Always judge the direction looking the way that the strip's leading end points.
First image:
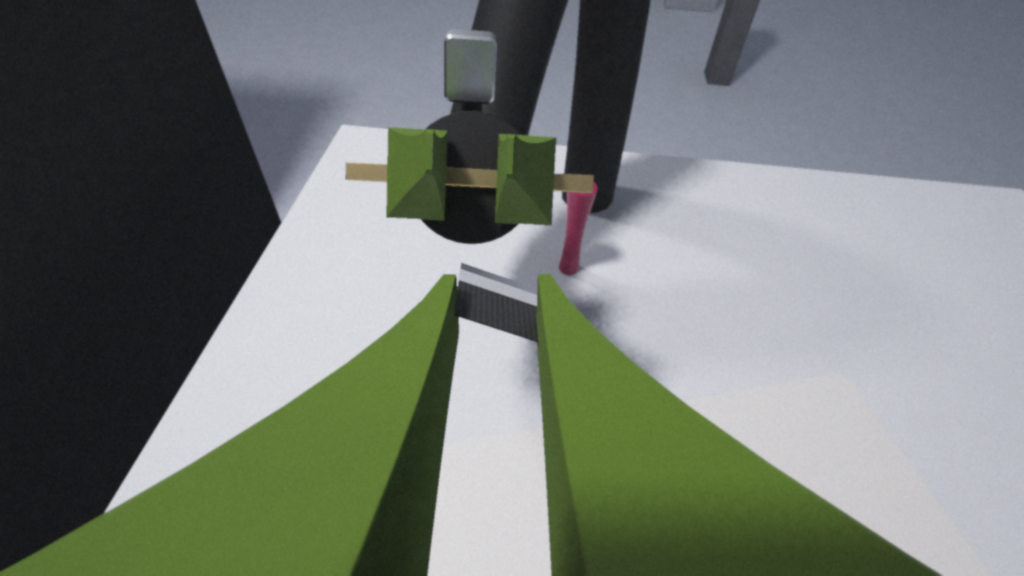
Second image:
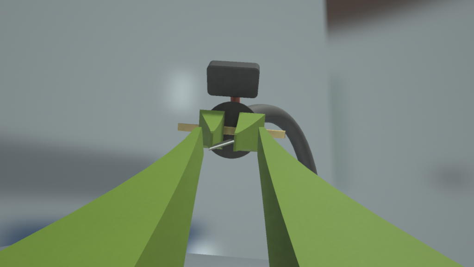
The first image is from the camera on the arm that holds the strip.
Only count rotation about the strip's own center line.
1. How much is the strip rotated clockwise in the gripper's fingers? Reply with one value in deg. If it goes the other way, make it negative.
22
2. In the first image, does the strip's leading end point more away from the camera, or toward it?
away
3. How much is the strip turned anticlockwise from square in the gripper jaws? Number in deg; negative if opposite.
-22
